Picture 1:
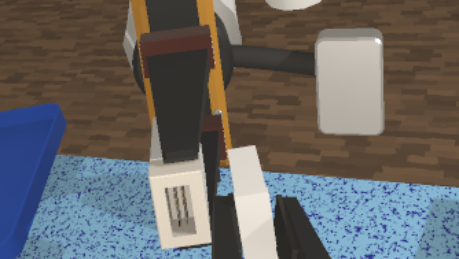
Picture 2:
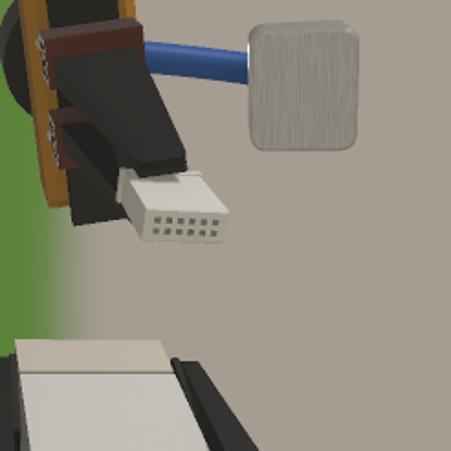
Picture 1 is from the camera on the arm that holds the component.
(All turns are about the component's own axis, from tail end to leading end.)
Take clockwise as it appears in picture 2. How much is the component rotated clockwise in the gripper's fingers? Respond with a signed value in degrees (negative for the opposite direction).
11.9
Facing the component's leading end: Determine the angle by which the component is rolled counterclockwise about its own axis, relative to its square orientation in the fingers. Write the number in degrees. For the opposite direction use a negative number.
-11.9
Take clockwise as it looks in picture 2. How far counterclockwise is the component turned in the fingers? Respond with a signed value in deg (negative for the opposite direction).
-11.9
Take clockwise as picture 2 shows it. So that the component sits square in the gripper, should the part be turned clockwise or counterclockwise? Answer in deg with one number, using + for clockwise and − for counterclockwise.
-11.9
